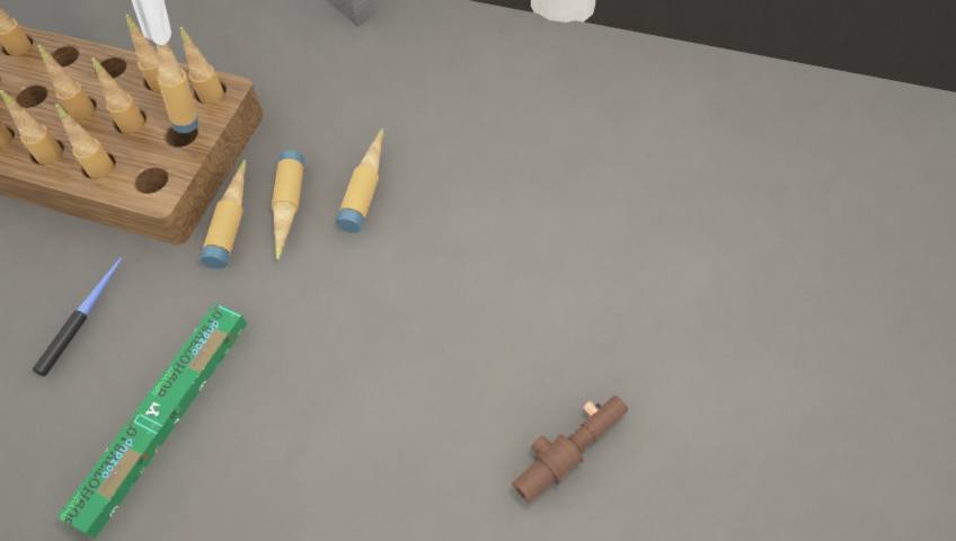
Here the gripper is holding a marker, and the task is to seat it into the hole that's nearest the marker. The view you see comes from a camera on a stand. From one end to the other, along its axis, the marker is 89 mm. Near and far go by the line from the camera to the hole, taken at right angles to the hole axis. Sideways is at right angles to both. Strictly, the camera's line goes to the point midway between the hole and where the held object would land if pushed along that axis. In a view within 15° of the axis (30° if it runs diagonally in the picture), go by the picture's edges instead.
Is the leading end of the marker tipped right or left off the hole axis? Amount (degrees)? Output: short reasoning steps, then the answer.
Leading end at (185, 124)
50 mm back along its center line: (170, 72)
If it were straight, that would be at (159, 74)
The difference has a component of 10.4 px right
At about 1.55 px/mm, that's 10.4 / 1.55 = 6.7 mm
Its rear end leans asin(6.7 / 50) = 8° that way, so its leading end points left
Answer: left, 8 degrees
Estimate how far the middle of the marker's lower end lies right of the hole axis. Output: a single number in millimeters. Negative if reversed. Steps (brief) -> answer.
Leading end at (185, 124), hole at (181, 133)
Gap along the axis ≈ 9.0 mm
Pushed straight in, it lands at (189, 132)
Its miss has a component of 7.9 px right
Scale that way ≈ 1.43 px/mm
Offset = 7.9 / 1.43 = 5.5 mm
Answer: 5.5
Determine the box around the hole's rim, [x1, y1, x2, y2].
[165, 121, 197, 146]
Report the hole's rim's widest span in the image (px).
33 px
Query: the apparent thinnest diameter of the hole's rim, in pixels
23 px
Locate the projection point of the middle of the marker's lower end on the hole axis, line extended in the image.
(177, 125)
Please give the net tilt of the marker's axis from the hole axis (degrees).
8 degrees
